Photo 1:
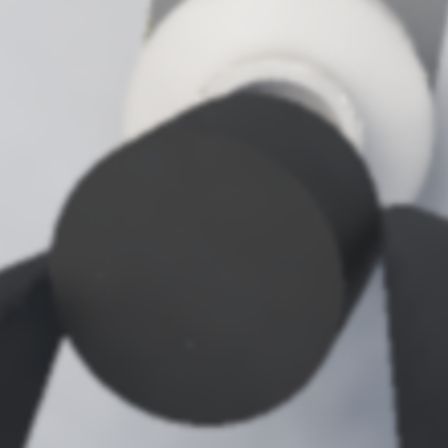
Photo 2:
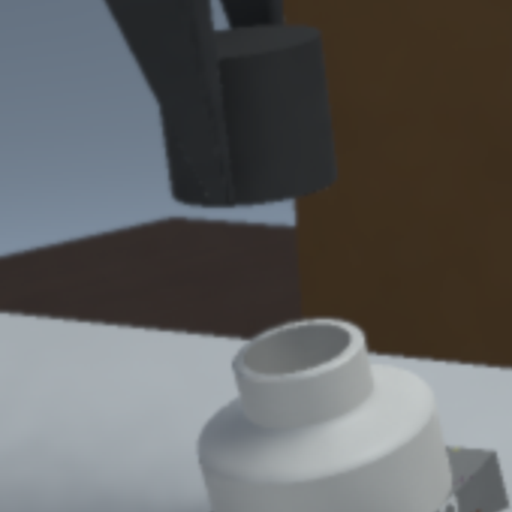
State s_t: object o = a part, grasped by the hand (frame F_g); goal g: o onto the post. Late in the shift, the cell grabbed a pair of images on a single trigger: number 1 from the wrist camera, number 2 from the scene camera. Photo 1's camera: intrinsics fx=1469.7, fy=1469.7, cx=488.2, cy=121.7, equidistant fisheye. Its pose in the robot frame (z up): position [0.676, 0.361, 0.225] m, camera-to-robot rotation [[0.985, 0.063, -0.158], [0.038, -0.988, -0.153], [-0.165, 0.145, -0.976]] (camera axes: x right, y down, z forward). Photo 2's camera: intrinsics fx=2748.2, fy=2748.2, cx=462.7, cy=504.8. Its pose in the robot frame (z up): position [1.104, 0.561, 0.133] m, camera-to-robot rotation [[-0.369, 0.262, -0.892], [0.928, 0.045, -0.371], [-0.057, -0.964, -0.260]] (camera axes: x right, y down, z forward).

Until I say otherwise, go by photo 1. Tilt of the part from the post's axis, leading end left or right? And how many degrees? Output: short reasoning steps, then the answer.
Leading end at (253, 221)
20 mm back along its center line: (212, 262)
If it were straight, that would be at (243, 268)
The difference has a component of 30.6 px left
At about 8.86 px/mm, that's 30.6 / 8.86 = 3.5 mm
Its rear end leans asin(3.5 / 20) = 10° that way, so its leading end points right
Final answer: Right, 10°
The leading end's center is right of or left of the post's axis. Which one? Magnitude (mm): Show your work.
Leading end at (253, 221), post at (272, 152)
Gap along the axis ≈ 35.6 mm
Pushed straight on, it lands at (267, 158)
Its miss has a component of 5.4 px left
Scale that way ≈ 6.7 px/mm
Offset = 5.4 / 6.7 = 0.8 mm
Final answer: Left, 0.8 mm
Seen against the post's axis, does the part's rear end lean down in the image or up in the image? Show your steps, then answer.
Leading end at (253, 221)
20 mm back along its center line: (212, 262)
If it were straight, that would be at (243, 268)
The difference has a component of 6.5 px up in the image
At about 8.54 px/mm, that's 6.5 / 8.54 = 0.8 mm
Its rear end leans asin(0.8 / 20) = 2° that way, so its leading end points down in the image
Final answer: Up
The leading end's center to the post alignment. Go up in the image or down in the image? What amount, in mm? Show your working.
Leading end at (253, 221), post at (272, 152)
Gap along the axis ≈ 35.6 mm
Pushed straight on, it lands at (267, 158)
Its miss has a component of 5.9 px down in the image
Scale that way ≈ 6.58 px/mm
Offset = 5.9 / 6.58 = 0.9 mm
Final answer: Up, 0.9 mm
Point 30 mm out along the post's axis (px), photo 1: (262, 203)
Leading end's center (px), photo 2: (254, 186)
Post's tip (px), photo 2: (297, 348)
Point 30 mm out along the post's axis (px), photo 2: (263, 214)
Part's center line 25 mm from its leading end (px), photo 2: (238, 61)
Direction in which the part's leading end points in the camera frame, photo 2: [0.10, 0.94, 0.34]
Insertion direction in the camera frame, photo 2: [0.19, 0.86, 0.47]
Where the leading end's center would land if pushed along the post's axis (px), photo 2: (294, 347)
